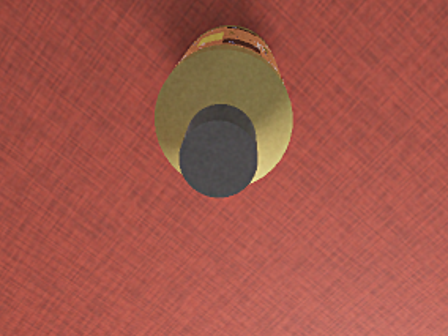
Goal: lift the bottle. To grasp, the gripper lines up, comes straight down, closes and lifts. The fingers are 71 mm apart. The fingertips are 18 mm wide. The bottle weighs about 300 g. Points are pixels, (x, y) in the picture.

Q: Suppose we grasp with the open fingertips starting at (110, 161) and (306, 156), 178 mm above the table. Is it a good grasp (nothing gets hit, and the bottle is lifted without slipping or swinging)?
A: Yes
